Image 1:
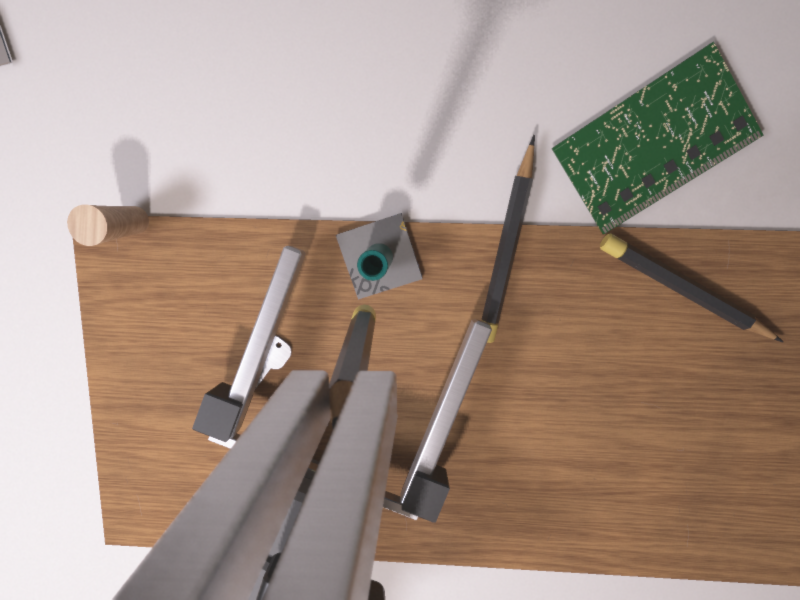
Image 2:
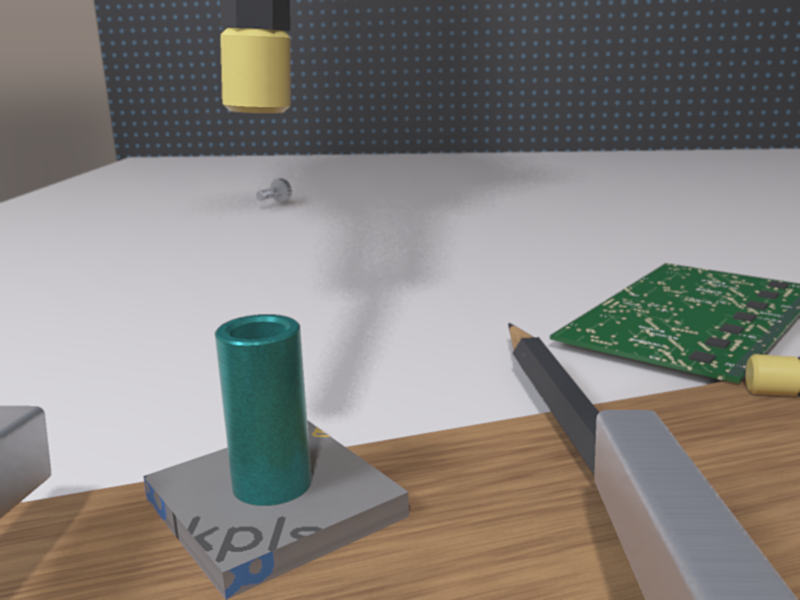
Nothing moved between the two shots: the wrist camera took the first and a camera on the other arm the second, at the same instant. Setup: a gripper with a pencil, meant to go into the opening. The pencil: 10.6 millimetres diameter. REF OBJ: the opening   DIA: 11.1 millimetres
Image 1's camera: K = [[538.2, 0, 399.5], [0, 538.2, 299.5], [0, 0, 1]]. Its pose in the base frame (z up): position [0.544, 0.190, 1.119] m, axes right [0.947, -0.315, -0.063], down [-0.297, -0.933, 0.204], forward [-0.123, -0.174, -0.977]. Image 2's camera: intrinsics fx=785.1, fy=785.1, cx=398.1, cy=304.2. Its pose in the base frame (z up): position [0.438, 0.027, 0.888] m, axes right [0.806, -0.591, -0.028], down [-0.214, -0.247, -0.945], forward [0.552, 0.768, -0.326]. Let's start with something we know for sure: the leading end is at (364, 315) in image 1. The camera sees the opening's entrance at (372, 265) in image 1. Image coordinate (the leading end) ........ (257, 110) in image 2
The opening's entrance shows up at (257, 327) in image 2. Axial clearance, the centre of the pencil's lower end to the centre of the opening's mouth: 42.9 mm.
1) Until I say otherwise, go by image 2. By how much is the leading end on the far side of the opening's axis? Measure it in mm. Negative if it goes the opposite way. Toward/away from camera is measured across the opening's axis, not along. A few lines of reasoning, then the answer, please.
Leading end at (257, 110), opening at (257, 327)
Gap along the axis ≈ 42.9 mm
Pushed straight in, it lands at (277, 358)
Its miss has a component of 32.6 px closer to the camera
Scale that way ≈ 1.92 px/mm
Offset = 32.6 / 1.92 = 17.0 mm
=> -17.0
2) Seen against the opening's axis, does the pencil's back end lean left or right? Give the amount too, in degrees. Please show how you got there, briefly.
Leading end at (257, 110)
10 mm back along its center line: (255, 45)
If it were straight, that would be at (251, 45)
The difference has a component of 4.5 px right
At about 6.49 px/mm, that's 4.5 / 6.49 = 0.7 mm
Its back end leans asin(0.7 / 10) = 4° that way, so its leading end points left
=> 4° right
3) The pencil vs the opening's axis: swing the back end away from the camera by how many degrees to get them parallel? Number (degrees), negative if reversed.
-1
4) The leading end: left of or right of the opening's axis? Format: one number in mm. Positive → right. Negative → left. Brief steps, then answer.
Leading end at (257, 110), opening at (257, 327)
Gap along the axis ≈ 42.9 mm
Pushed straight in, it lands at (277, 358)
Its miss has a component of 17.4 px right
Scale that way ≈ 5.41 px/mm
Offset = 17.4 / 5.41 = 3.2 mm
=> 3.2
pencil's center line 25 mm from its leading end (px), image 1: (361, 329)
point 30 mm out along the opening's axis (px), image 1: (365, 274)
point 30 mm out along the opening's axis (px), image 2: (243, 175)
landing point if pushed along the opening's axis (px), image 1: (374, 297)
